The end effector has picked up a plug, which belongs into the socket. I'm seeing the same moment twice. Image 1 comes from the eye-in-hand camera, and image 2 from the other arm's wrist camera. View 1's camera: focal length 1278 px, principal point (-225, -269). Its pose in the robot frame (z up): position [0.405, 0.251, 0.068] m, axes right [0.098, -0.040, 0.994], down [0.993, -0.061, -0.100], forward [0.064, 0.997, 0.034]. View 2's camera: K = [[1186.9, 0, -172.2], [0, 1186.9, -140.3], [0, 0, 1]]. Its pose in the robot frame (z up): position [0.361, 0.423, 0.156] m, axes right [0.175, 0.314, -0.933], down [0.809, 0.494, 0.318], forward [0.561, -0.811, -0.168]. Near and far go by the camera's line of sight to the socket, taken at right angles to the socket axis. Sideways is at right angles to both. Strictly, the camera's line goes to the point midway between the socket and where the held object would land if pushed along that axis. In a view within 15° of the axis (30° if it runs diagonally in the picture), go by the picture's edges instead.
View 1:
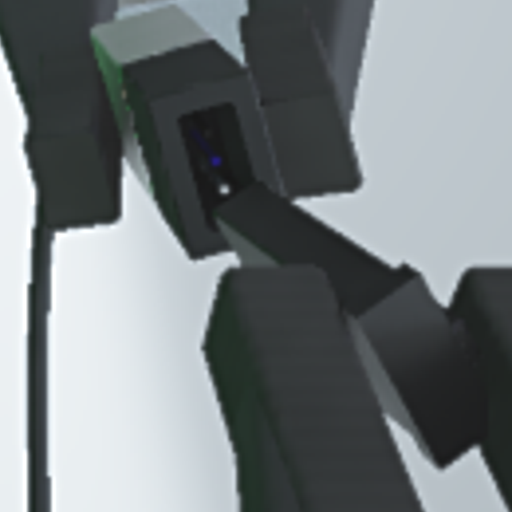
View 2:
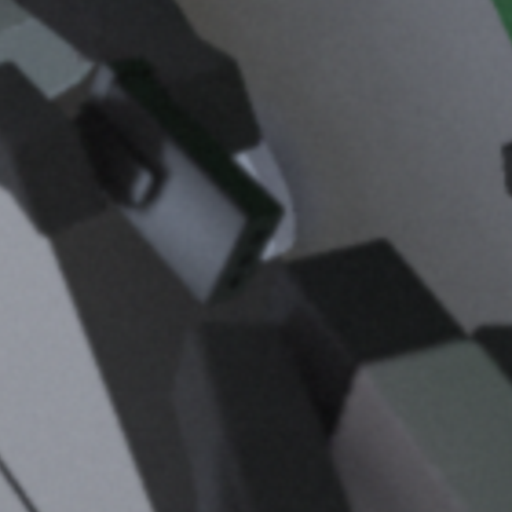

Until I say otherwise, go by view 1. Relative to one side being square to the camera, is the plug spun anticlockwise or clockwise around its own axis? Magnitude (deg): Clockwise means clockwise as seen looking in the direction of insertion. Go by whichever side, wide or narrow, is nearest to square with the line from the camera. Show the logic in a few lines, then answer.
Across its tip, its midline runs from (240, 265) to (289, 232)
Square to the camera, that would run from (248, 274) to (281, 223)
So it's rolled about 23° clockwise
=> Clockwise, 23°
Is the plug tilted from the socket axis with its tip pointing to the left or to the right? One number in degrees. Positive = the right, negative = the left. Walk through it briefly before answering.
Tip at (265, 248)
20 mm back along its center line: (408, 355)
If it were straight, that would be at (364, 374)
The difference has a component of 45.6 px to the right
At about 13.42 px/mm, that's 45.6 / 13.42 = 3.4 mm
Its back end leans asin(3.4 / 20) = 10° that way, so its tip points to the left
=> -10
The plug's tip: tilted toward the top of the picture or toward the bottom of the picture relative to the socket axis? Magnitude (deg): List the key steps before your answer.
Tip at (265, 248)
20 mm back along its center line: (408, 355)
If it were straight, that would be at (364, 374)
The difference has a component of 16.7 px toward the top of the picture
At about 12.9 px/mm, that's 16.7 / 12.9 = 1.3 mm
Its back end leans asin(1.3 / 20) = 4° that way, so its tip points toward the bottom of the picture
=> Down, 4°
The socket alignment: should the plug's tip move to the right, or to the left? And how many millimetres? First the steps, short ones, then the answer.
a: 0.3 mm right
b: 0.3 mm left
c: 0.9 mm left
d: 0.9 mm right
Tip at (265, 248), socket at (221, 167)
Gap along the axis ≈ 9.2 mm
Pushed straight in, it lands at (230, 204)
Its miss has a component of 9.7 px to the right
Scale that way ≈ 10.29 px/mm
Offset = 9.7 / 10.29 = 0.9 mm
=> c
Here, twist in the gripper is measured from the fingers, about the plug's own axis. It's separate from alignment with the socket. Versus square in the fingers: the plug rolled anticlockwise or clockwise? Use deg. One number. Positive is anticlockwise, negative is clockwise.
30
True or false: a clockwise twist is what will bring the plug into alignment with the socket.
True
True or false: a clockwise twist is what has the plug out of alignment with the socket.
False
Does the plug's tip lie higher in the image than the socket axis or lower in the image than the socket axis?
Lower
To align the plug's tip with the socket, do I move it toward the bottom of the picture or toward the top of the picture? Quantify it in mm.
Up, 3.7 mm
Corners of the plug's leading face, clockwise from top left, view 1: (209, 210), (258, 176), (319, 286), (271, 321)
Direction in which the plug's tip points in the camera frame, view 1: [-0.16, 0.00, 0.99]
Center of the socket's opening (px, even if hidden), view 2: (311, 312)
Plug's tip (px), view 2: (246, 259)
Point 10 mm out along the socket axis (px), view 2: (248, 226)
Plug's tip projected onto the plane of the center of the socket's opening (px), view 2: (303, 339)
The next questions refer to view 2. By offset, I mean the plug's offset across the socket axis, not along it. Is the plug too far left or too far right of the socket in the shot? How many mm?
Left, 2.0 mm
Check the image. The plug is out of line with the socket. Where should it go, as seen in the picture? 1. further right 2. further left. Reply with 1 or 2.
1
